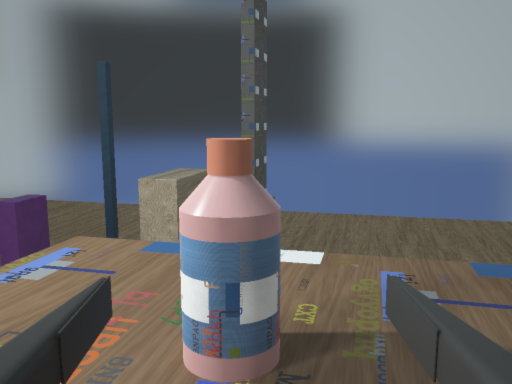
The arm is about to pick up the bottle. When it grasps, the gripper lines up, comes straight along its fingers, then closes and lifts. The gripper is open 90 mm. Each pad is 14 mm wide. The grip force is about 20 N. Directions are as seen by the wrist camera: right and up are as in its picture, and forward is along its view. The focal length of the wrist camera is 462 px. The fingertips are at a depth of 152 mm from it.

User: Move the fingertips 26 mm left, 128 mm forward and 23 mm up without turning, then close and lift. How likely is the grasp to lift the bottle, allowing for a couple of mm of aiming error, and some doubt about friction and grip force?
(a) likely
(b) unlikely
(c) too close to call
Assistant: c
